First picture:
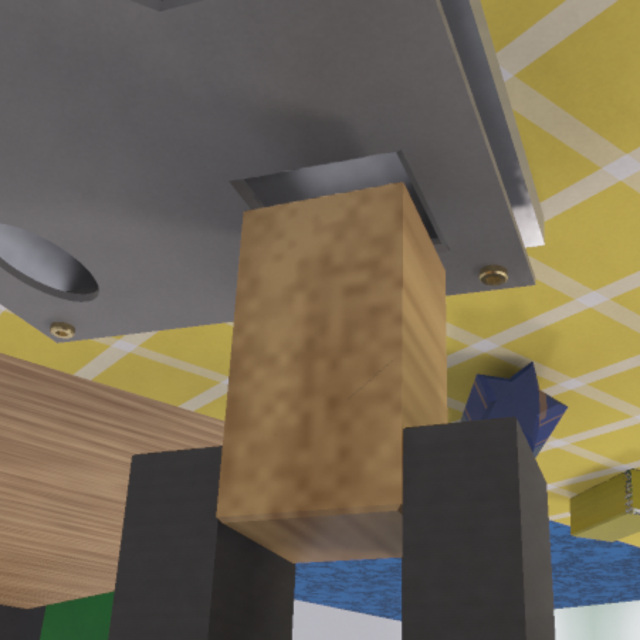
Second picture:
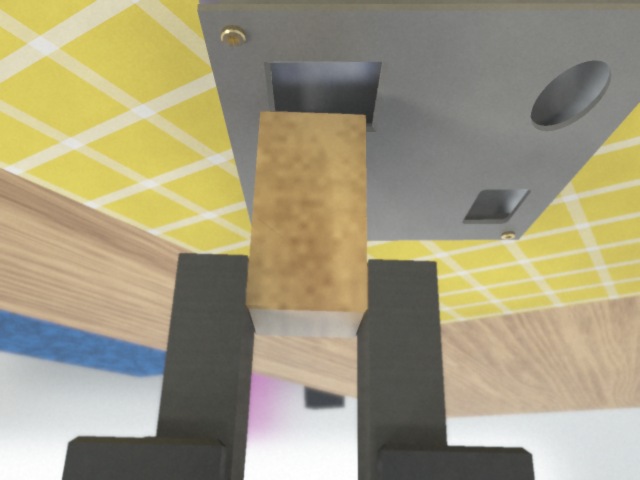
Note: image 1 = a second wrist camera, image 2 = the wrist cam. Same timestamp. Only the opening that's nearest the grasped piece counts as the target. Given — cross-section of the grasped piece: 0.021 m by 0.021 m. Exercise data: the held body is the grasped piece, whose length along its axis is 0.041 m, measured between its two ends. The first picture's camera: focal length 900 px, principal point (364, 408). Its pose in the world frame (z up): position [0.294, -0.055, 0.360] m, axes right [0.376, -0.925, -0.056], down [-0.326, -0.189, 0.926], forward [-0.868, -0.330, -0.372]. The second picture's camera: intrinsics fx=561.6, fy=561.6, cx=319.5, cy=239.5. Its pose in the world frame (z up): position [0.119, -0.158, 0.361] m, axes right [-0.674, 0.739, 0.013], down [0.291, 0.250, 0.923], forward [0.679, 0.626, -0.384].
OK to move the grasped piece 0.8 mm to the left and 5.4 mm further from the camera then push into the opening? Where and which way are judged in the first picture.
Yes. It's already straight, so go ahead.
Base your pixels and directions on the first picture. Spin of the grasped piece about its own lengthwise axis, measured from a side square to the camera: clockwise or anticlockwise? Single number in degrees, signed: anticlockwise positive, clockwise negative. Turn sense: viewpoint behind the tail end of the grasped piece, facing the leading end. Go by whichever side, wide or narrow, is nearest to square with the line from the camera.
20.5
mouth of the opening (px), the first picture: (345, 217)
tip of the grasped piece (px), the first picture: (349, 239)
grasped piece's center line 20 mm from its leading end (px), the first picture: (344, 376)
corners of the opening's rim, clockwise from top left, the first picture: (239, 184), (395, 156), (441, 248), (304, 267)
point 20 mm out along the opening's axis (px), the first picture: (335, 345)
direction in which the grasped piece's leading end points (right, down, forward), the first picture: [0.02, -0.92, 0.38]
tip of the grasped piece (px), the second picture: (312, 139)
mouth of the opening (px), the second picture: (325, 100)
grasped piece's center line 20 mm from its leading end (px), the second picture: (309, 224)
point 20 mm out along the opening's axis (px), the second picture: (327, 182)
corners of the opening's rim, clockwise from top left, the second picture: (269, 65), (383, 65), (372, 129), (276, 129)
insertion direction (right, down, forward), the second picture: [-0.01, -0.92, 0.38]
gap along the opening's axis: 6.9 mm
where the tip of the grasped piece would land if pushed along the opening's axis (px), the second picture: (311, 113)
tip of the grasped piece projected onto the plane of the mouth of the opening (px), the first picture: (352, 195)
